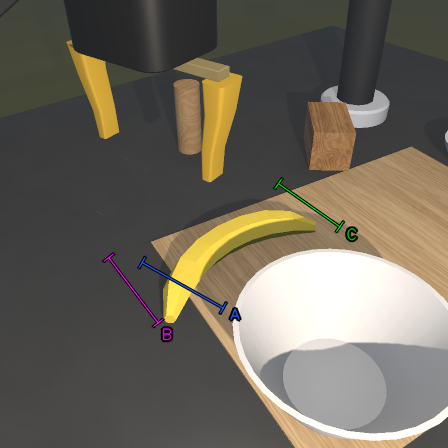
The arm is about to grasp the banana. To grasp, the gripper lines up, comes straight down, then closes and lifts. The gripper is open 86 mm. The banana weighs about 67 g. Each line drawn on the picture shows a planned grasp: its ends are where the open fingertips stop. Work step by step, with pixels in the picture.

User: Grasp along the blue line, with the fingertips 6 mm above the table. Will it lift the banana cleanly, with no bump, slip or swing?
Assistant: Open fingertips: (142, 262) and (223, 308)
Way in: clear.
The fingers overlap it by 17 mm from their tips.
Width at the pads: 28 mm
Once gripped, the pads press on it about 5° from head-on.
Weight: about 67 g
Center of mass: (229, 246), 56 mm horizontally from the middle of where it's gripped
The pads can hold that.
Answer: Yes.
